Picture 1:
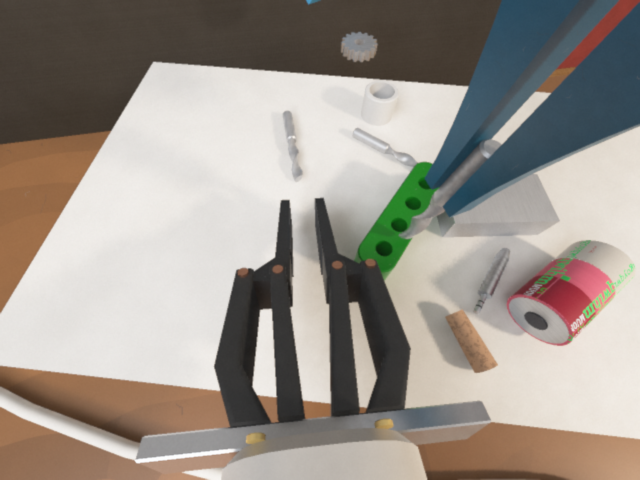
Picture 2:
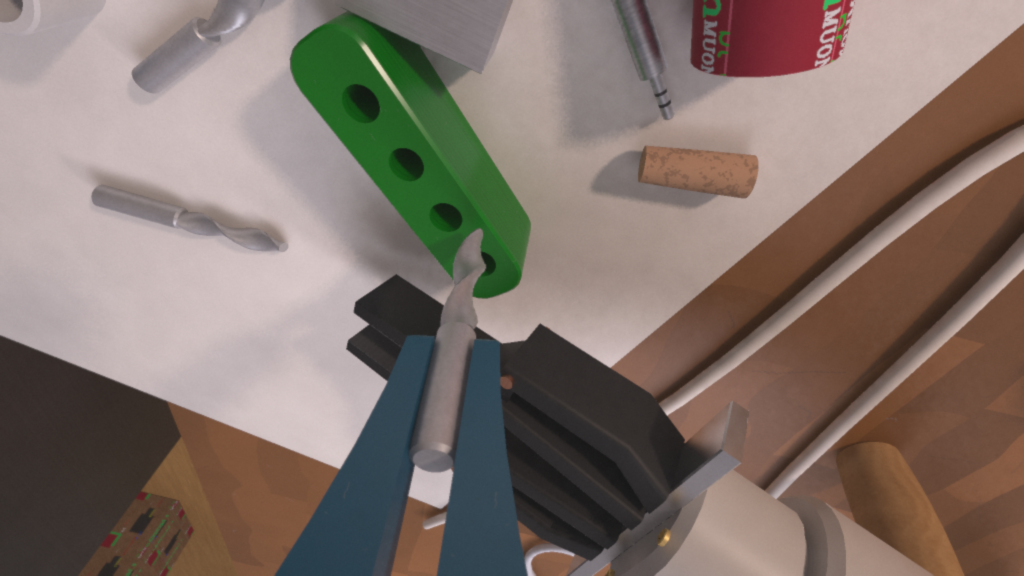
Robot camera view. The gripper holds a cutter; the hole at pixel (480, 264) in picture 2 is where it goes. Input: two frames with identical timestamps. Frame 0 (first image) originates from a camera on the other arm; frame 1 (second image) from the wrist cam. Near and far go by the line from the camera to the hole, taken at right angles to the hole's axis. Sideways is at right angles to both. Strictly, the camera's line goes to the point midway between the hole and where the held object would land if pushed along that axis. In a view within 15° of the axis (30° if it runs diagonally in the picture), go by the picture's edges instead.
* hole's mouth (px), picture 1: (384, 248)
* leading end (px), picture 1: (406, 235)
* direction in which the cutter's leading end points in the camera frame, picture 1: [-0.10, 0.37, 0.92]
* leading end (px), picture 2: (474, 240)
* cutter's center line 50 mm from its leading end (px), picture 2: (450, 367)
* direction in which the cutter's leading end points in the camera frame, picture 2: [0.03, -0.61, 0.79]
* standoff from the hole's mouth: 6 mm
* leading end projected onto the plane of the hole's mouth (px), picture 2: (478, 229)
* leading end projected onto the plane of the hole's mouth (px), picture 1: (403, 240)

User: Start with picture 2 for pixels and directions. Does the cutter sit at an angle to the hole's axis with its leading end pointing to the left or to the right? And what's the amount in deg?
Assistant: left, 5°

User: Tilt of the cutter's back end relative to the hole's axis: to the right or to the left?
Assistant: right

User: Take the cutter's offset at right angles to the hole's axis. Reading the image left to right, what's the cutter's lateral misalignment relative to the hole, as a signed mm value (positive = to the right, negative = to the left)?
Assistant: -4 mm

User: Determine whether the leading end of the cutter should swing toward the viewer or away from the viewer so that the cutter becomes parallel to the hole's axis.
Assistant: toward

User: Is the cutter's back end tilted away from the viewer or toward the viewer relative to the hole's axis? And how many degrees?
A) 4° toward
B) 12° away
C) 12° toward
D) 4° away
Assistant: A

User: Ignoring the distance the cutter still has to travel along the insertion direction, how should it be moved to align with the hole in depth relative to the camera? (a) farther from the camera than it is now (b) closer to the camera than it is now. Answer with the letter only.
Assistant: a
